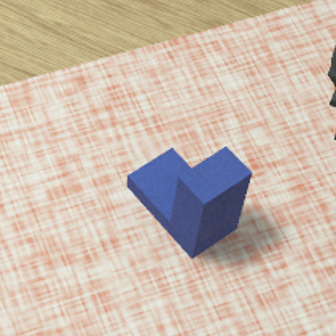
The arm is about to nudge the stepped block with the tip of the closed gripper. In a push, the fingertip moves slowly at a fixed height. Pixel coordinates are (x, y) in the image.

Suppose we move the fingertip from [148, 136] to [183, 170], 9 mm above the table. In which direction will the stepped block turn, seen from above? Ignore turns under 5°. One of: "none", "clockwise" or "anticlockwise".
clockwise
